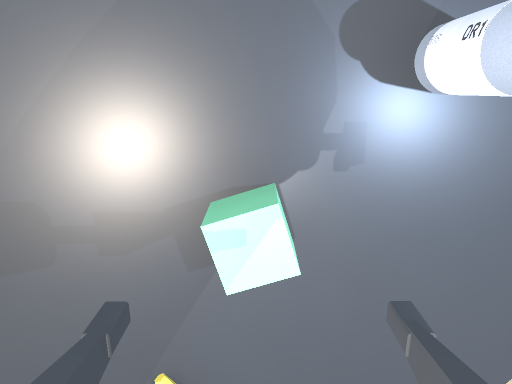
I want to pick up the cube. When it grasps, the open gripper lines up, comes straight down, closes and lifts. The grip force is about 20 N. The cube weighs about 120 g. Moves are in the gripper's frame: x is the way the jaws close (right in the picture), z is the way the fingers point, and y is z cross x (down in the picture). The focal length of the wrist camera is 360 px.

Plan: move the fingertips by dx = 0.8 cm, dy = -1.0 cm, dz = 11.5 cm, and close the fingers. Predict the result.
It slips out as the fingers close.

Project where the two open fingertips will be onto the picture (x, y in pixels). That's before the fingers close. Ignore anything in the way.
(198, 196) and (339, 196)

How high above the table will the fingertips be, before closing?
3.1 cm

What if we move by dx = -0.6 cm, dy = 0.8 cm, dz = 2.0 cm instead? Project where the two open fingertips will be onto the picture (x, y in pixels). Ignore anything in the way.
(133, 300) and (354, 300)

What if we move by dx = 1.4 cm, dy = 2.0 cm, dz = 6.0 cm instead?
(197, 278) and (371, 278)

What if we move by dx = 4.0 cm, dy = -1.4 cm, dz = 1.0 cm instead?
(237, 264) and (484, 264)

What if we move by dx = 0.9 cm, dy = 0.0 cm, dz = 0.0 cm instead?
(153, 311) and (410, 311)

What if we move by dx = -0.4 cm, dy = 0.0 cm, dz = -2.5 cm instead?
(88, 360) and (400, 360)

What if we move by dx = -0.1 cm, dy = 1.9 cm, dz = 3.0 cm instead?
(153, 309) and (357, 309)

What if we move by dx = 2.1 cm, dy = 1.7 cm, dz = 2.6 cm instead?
(200, 310) and (410, 310)
